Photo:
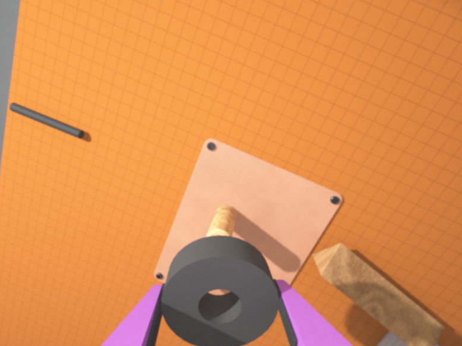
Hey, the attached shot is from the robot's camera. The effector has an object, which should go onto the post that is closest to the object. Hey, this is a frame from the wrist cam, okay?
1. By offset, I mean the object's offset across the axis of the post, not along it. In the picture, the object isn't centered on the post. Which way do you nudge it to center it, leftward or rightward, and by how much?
Leftward, 5.4 mm
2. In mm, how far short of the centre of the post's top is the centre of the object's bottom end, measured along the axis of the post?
41.1 mm
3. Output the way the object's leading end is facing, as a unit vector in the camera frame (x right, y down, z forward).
[-0.01, -0.34, 0.94]
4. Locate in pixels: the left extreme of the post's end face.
[207, 239]
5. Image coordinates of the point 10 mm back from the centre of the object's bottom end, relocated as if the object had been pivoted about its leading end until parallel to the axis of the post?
[215, 295]
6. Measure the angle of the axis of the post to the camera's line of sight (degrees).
29°
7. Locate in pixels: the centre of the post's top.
[217, 242]
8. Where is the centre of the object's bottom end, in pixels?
[218, 279]
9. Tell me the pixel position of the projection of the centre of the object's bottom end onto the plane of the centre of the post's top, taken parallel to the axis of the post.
[228, 237]
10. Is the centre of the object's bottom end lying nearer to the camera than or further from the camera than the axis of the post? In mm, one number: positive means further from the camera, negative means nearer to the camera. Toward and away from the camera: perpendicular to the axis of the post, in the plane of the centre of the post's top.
-5.1
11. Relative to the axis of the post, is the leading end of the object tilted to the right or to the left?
Left
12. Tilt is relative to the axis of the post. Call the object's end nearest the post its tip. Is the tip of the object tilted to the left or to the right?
The tip is tilted to the left.
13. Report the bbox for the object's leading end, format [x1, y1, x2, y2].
[168, 235, 269, 318]
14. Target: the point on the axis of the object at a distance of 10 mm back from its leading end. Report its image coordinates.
[219, 296]
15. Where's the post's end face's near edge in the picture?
[220, 233]
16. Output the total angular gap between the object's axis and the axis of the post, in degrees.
10°
